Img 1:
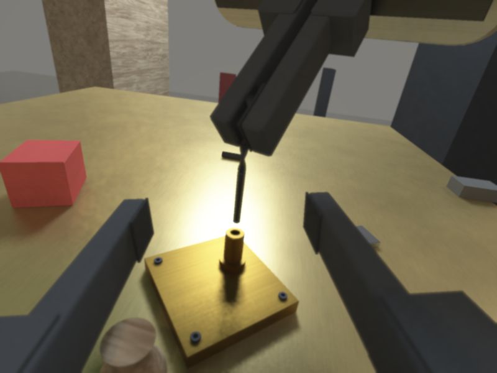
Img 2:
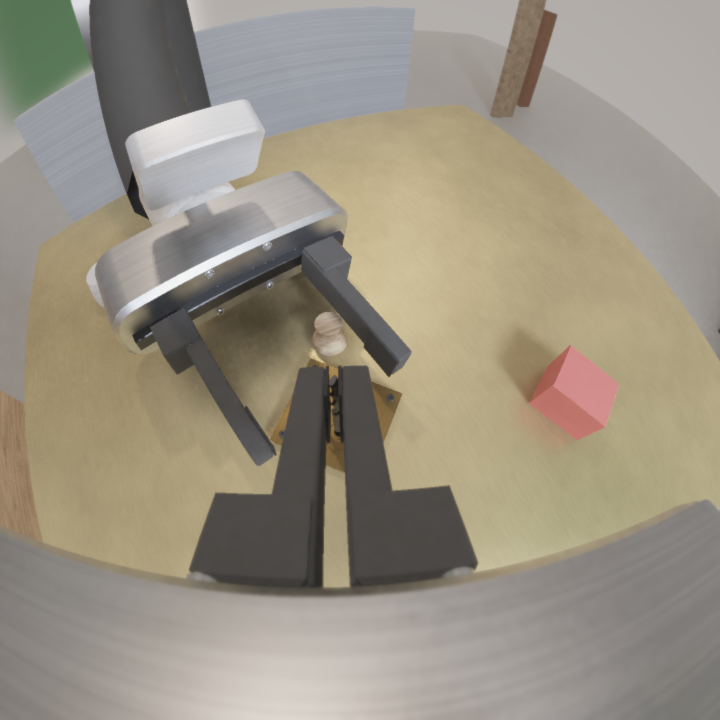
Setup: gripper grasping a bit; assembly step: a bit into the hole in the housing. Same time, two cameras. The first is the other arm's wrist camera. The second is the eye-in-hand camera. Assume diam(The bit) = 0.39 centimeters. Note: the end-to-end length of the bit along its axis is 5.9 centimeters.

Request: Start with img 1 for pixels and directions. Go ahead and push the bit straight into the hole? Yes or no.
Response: Yes. It's lined up and straight, so slide it straight in.
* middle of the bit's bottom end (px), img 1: [236, 222]
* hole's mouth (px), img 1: [235, 232]
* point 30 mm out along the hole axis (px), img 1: [240, 177]
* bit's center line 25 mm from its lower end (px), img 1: [241, 175]
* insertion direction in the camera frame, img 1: [-0.11, 0.88, 0.46]
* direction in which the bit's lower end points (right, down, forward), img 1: [-0.11, 0.88, 0.46]
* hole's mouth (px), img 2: [339, 431]
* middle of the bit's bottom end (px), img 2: [338, 428]
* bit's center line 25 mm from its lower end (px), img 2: [336, 412]
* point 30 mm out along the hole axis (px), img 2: [337, 413]
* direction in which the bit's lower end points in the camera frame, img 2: [-0.03, 0.44, 0.90]
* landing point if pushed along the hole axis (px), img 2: [338, 431]
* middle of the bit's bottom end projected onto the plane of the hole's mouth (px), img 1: [235, 232]
